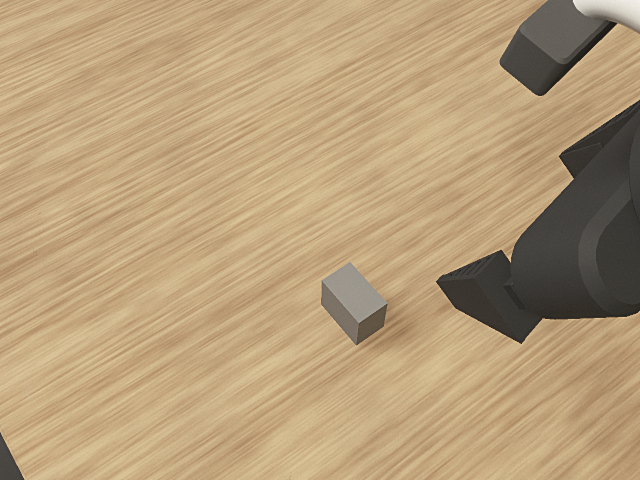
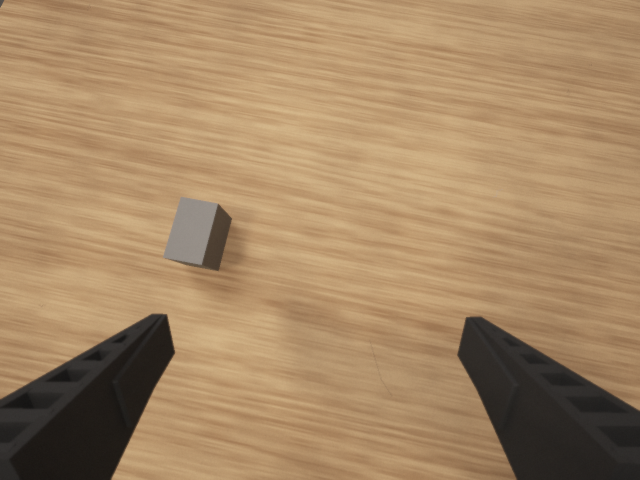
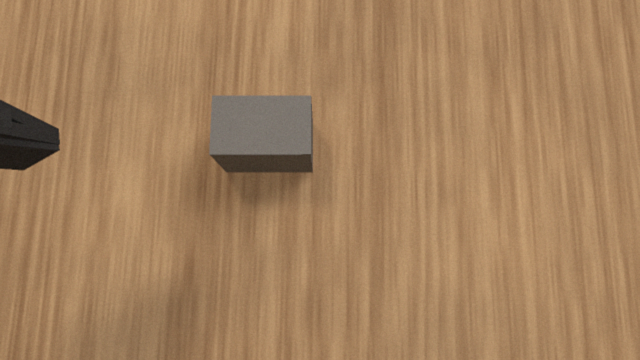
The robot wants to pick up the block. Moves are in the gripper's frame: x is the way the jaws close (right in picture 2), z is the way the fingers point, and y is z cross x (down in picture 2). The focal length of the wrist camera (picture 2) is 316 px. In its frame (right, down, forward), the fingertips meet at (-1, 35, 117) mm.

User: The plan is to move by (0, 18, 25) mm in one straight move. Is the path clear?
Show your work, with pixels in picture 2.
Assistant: Path of the gripper's tip: (316, 334) to (316, 329)
Height above the table: 75 mm to 44 mm
Nothing is in the way.
Answer: Yes.

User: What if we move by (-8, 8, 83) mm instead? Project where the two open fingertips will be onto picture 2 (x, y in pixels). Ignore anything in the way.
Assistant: (217, 256) and (389, 258)

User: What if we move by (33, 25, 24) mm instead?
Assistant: (272, 343) and (498, 345)

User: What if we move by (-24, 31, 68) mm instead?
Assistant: (189, 300) and (365, 302)

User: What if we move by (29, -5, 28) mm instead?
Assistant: (263, 283) and (502, 285)
